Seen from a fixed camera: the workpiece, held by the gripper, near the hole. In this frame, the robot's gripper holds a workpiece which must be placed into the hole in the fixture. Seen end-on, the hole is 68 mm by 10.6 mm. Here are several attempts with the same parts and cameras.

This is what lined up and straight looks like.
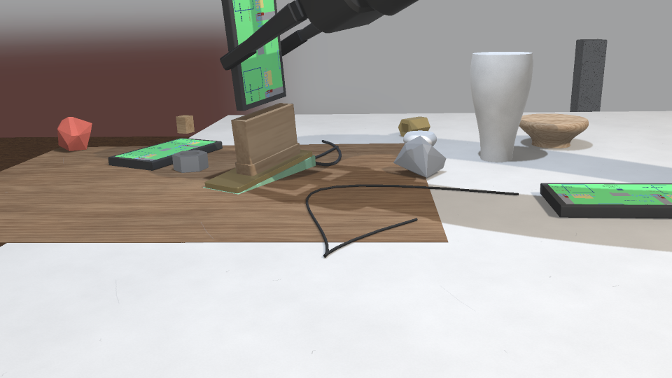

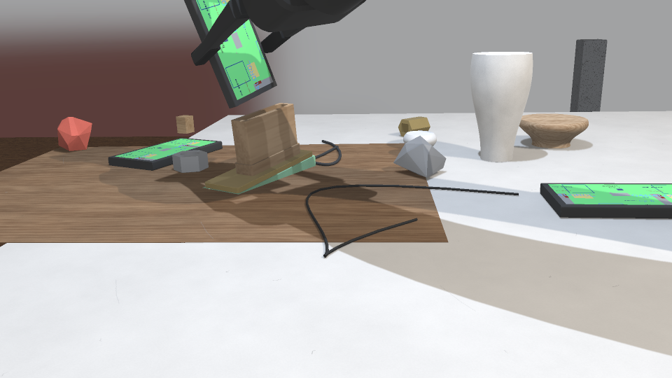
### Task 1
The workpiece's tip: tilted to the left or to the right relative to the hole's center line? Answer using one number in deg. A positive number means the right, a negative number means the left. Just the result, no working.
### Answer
14.9

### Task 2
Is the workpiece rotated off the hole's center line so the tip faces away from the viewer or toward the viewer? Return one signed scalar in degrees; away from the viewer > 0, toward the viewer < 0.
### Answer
-5.0

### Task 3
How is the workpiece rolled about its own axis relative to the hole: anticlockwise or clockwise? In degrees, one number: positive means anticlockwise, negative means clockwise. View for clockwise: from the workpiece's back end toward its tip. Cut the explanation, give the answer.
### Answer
1.2

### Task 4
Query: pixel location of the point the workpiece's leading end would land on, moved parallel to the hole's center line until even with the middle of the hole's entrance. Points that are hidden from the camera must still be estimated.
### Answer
(256, 114)

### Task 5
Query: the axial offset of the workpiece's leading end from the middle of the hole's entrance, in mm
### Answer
17
